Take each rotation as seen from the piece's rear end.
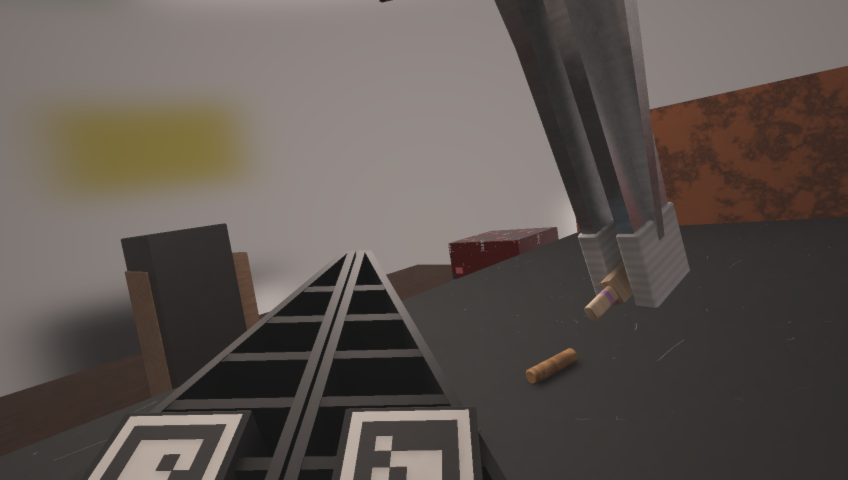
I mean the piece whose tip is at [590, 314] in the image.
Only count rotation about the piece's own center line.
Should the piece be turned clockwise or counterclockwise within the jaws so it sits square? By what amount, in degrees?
Counterclockwise, 19.7°
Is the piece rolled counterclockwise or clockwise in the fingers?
Clockwise
